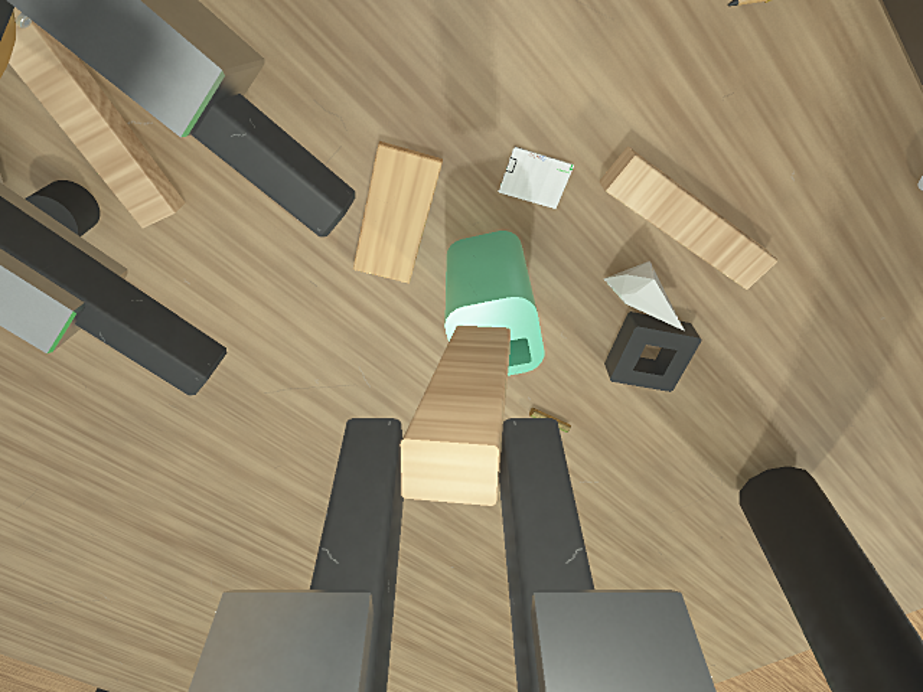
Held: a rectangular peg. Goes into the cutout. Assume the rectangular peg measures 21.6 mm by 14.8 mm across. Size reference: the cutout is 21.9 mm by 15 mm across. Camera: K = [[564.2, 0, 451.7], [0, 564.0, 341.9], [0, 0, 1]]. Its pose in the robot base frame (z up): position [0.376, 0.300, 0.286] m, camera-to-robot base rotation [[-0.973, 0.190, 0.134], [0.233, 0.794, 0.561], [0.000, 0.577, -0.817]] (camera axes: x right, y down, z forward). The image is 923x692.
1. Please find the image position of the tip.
(482, 344)
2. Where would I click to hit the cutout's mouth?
(506, 354)
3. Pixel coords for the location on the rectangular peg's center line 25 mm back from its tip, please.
(477, 363)
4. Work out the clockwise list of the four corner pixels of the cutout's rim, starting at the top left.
(480, 346), (527, 337), (532, 362), (487, 370)
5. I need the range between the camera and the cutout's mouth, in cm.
26.9 cm
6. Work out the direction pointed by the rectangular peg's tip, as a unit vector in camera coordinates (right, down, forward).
[0.12, -0.27, 0.95]
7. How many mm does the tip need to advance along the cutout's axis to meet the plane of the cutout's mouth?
33.1 mm
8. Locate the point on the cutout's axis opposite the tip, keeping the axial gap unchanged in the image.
(512, 400)
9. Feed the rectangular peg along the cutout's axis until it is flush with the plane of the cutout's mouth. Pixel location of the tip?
(479, 301)
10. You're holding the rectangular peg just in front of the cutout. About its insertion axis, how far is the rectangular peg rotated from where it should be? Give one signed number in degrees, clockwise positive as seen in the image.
+13.5°
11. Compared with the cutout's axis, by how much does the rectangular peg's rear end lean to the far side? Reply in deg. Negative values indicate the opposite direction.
-20.1
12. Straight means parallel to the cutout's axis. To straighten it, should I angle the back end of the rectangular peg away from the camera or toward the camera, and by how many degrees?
Away from the camera, 20.1 degrees
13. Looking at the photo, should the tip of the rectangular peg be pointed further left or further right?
It should be pointed further left.
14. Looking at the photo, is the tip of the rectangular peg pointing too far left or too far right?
It's pointing too far right.
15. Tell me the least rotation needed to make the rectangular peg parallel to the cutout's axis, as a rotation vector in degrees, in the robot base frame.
[-20, -3, 0]
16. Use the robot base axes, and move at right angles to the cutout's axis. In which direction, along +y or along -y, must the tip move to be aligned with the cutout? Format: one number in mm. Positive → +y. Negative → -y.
31.7
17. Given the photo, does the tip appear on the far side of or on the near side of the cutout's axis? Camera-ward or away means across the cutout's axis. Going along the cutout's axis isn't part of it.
near side
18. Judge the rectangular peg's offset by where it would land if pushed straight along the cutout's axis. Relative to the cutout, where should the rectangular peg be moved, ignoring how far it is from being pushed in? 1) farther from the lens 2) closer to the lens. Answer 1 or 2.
1
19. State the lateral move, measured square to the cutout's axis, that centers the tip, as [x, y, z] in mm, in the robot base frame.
[-6.7, 31.7, 0.0]
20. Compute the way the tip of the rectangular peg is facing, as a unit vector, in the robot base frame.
[-0.04, 0.35, -0.94]
